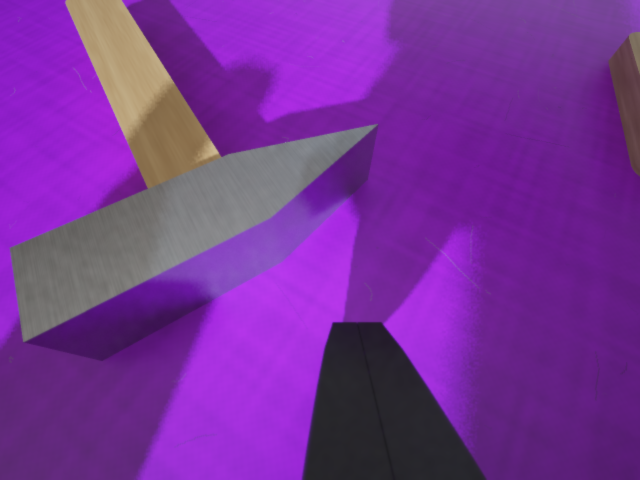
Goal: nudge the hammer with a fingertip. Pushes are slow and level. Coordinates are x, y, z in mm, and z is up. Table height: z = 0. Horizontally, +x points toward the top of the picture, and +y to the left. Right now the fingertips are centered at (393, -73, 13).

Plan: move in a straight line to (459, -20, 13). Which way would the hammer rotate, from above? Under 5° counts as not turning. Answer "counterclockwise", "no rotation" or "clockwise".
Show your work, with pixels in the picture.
The push goes from (355, 343) to (217, 173).
In the picture, it goes mostly up.
The center of mass is at (198, 218). Projected to the push's height, it's at (201, 222).
The push's line passes right of the center of mass.
Pushing up, right of the center of mass, turns it counterclockwise.
Answer: counterclockwise
